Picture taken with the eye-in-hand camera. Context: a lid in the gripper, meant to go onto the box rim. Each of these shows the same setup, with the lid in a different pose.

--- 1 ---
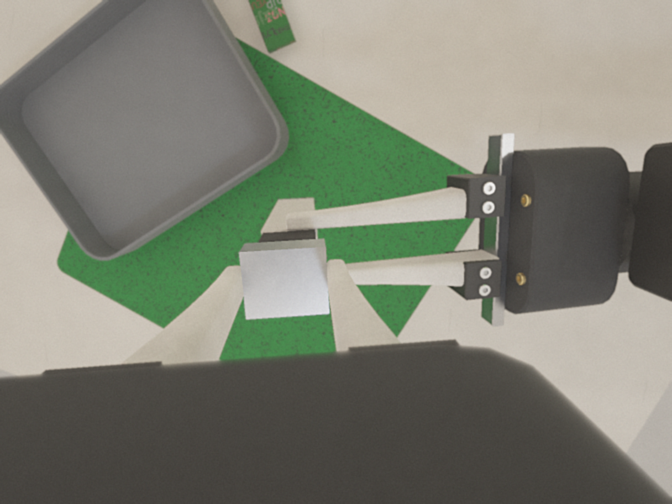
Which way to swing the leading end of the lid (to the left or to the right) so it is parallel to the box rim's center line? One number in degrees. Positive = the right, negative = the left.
0
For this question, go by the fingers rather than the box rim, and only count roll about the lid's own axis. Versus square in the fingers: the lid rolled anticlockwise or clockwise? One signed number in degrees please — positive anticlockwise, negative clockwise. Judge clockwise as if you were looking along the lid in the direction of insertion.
0
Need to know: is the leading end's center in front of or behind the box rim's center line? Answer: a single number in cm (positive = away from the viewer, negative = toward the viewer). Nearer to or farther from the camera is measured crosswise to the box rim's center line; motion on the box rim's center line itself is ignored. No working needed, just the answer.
0.0
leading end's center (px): (287, 272)
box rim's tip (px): (289, 261)
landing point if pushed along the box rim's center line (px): (289, 261)
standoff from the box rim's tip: 1.5 cm

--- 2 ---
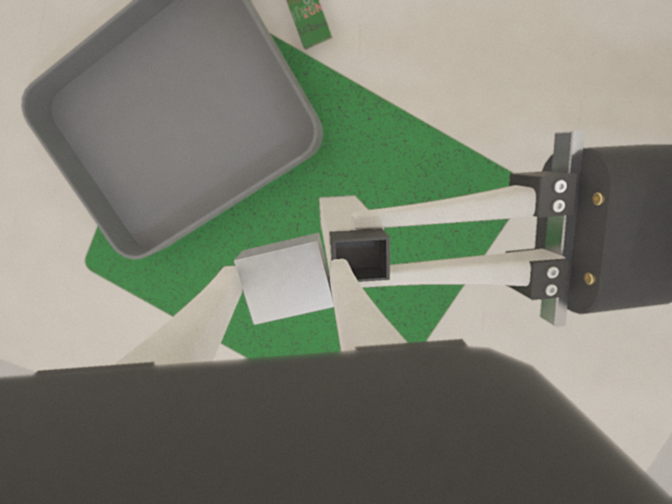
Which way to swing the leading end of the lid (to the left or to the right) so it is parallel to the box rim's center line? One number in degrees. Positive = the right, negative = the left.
-4
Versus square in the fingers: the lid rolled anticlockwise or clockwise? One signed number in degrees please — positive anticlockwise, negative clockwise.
11
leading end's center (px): (289, 272)
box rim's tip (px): (361, 260)
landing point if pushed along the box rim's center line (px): (290, 263)
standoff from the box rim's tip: 1.0 cm
